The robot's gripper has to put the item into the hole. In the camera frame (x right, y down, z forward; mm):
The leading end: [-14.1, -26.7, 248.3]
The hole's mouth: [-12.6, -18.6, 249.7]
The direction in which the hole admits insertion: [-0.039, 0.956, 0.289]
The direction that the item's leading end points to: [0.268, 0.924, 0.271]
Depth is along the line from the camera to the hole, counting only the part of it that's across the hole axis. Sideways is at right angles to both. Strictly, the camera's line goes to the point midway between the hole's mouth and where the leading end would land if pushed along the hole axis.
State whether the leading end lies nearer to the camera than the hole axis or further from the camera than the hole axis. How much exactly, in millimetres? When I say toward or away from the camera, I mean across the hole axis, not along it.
further, 1 mm
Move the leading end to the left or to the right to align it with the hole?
right
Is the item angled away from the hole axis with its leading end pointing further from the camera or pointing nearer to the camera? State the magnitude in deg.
nearer, 1.3°
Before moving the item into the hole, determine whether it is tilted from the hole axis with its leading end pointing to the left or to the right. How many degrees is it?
right, 17.8°
